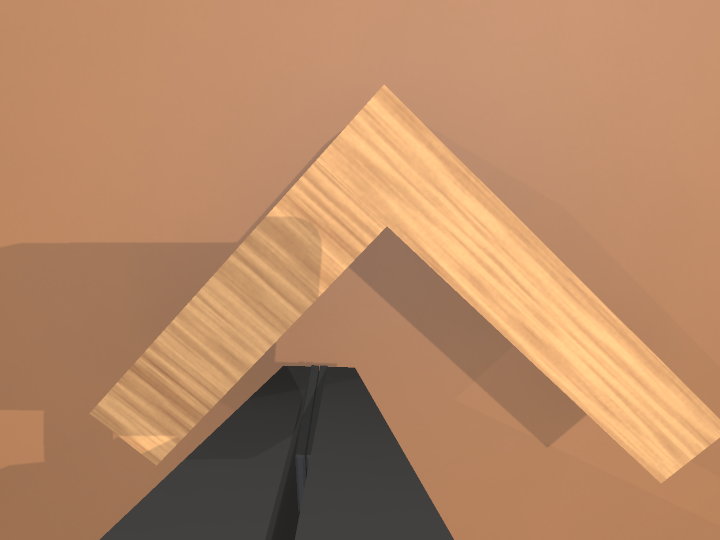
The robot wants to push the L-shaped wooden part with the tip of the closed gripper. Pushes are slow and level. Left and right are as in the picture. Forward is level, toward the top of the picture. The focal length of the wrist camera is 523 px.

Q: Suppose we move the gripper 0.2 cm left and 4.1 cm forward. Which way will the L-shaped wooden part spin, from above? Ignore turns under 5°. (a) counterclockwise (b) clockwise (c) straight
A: b

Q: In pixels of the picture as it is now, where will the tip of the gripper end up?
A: (305, 203)

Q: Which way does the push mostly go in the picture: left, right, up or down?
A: up

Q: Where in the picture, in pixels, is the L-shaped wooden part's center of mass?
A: (400, 288)

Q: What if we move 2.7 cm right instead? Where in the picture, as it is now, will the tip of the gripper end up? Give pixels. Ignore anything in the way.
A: (442, 391)

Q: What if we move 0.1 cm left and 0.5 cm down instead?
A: (319, 380)
